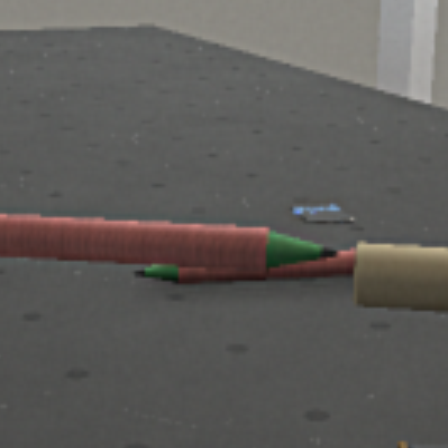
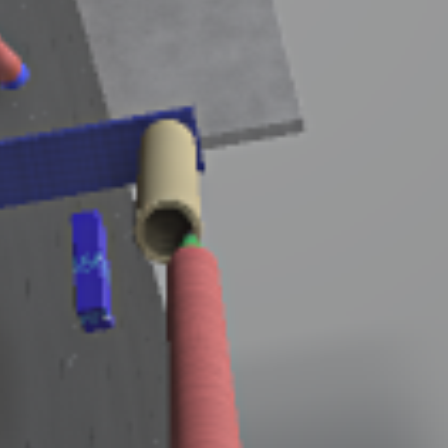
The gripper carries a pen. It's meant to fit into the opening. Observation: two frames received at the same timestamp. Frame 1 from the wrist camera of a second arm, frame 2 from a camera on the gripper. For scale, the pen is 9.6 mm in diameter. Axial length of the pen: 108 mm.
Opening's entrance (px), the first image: (355,274)
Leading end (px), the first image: (338,253)
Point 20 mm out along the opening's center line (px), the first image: (264,268)
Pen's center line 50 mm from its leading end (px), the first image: (112,241)
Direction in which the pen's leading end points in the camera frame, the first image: [0.99, 0.06, -0.13]
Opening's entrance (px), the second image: (167,231)
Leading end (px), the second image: (189,234)
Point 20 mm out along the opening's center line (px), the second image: (167,274)
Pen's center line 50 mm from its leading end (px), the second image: (199,375)
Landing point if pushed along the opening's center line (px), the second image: (189,227)
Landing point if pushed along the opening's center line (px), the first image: (356,254)

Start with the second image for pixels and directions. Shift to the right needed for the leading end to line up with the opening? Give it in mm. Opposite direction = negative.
-4.4

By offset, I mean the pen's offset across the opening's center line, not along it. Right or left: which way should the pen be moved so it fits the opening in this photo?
left

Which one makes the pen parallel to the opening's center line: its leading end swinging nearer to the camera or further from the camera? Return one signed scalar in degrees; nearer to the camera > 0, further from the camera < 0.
-2.3
